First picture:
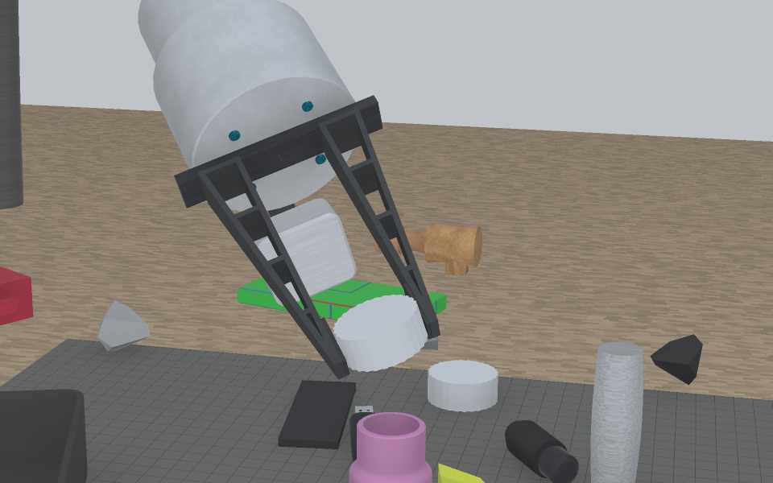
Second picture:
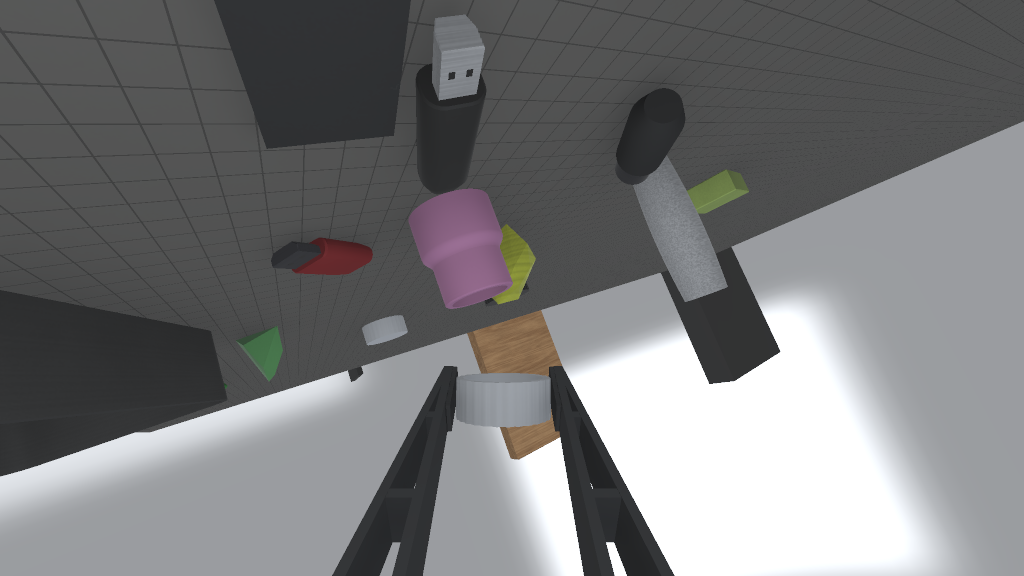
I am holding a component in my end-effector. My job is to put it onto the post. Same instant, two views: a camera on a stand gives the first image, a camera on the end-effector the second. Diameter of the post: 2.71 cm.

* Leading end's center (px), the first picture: (385, 347)
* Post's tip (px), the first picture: (391, 424)
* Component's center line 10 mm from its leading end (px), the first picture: (377, 325)
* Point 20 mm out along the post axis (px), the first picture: (391, 376)
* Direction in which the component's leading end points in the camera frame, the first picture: [0.30, 0.87, 0.38]
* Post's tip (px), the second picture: (480, 296)
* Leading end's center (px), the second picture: (503, 377)
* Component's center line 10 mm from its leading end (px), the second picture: (503, 405)
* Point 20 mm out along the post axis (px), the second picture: (497, 346)
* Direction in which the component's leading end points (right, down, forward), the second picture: [0.00, -0.99, 0.10]
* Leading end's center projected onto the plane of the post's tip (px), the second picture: (474, 297)
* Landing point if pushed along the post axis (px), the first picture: (384, 422)
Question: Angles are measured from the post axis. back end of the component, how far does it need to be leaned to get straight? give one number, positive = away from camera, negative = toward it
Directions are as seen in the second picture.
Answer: -4°
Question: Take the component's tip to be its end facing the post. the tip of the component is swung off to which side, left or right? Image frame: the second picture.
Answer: right
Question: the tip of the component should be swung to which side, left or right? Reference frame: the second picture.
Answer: left
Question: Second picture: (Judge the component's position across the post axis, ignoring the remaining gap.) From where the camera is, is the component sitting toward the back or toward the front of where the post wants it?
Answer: front
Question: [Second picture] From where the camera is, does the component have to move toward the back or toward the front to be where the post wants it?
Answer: back
